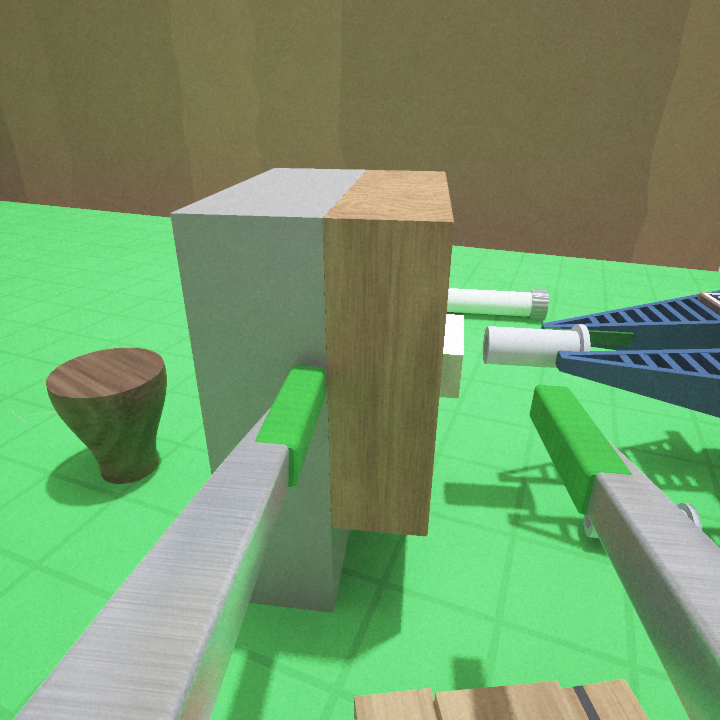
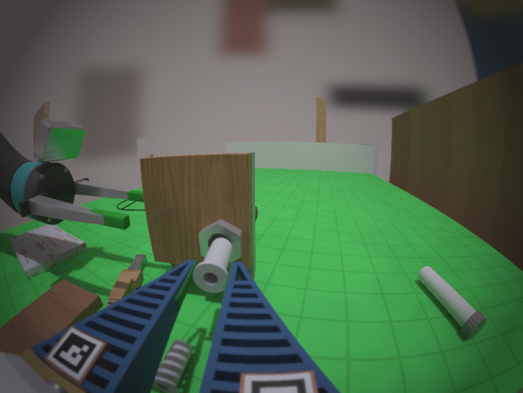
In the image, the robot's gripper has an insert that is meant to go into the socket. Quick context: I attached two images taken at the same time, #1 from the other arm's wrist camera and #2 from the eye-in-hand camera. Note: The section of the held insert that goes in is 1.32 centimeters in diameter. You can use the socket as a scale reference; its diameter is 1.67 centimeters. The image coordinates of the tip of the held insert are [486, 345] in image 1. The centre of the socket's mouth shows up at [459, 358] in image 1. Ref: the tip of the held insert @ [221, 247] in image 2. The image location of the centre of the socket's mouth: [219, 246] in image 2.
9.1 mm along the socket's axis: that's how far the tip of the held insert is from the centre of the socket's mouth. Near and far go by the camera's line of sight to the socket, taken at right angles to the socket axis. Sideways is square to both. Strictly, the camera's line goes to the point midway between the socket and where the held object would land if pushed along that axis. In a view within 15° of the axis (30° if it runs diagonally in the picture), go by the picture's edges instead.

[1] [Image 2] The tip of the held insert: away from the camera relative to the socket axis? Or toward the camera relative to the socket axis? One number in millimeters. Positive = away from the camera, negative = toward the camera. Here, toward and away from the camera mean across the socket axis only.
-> -5.1
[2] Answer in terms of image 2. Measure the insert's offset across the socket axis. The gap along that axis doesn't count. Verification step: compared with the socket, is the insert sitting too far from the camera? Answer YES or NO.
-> NO
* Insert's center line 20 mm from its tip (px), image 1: [544, 348]
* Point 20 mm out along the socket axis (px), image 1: [518, 361]
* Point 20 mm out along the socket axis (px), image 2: [211, 261]
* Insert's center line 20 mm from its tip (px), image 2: [215, 265]
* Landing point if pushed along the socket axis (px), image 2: [224, 241]
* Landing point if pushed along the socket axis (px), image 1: [459, 343]
